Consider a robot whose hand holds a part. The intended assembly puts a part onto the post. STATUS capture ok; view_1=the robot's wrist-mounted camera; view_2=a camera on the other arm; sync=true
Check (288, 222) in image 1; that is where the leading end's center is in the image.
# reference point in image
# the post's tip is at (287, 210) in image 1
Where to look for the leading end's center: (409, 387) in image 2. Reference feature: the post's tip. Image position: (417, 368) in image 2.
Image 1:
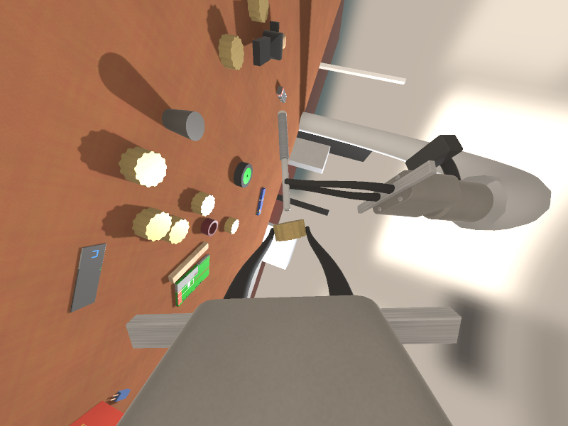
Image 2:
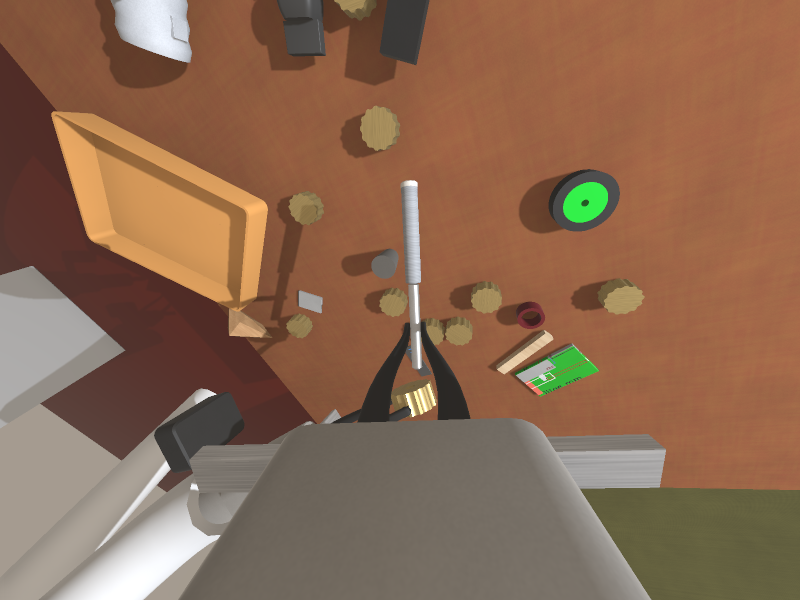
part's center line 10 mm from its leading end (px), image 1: (290, 232)
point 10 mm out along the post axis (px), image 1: (287, 219)
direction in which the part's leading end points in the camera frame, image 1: [-0.20, -0.98, 0.00]
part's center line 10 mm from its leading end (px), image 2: (414, 401)
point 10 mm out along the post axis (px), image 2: (417, 381)
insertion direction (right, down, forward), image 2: [-0.05, -0.99, -0.14]
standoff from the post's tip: 13.9 mm
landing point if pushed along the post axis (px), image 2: (409, 368)
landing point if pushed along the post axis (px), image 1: (287, 208)
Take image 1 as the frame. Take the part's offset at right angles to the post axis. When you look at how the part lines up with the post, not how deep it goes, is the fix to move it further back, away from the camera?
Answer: Yes
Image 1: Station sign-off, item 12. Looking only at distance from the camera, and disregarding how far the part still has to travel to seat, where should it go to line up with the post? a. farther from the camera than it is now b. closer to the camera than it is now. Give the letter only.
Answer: a
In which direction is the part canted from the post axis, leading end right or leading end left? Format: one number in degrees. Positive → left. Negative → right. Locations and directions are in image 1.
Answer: 8.3
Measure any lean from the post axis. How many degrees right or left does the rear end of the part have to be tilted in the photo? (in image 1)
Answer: 8.3° left.
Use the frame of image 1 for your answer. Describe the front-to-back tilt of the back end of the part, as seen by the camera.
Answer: Leaning away from the camera
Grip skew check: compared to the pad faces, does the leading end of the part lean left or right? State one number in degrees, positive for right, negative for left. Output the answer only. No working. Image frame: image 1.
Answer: -8.2
